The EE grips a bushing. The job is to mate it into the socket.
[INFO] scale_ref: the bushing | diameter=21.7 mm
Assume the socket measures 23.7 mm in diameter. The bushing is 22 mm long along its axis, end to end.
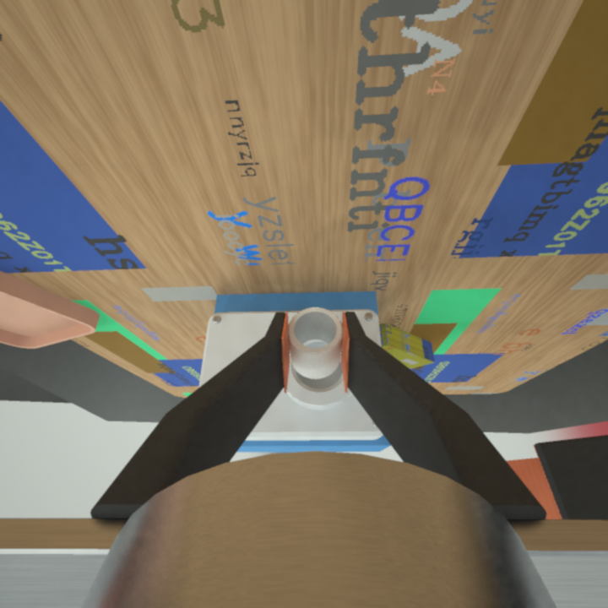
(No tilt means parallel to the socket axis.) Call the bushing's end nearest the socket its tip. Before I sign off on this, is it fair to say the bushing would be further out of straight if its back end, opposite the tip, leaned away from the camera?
Yes

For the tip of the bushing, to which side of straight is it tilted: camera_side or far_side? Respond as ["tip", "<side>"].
["tip", "camera_side"]

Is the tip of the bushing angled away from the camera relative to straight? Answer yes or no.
no

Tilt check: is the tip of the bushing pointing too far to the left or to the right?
left

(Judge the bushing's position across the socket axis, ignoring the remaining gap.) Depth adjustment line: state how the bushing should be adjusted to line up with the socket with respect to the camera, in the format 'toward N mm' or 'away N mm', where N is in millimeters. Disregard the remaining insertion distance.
away 1.1 mm

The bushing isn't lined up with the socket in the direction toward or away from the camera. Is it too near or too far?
Too near

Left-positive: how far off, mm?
1.5 mm
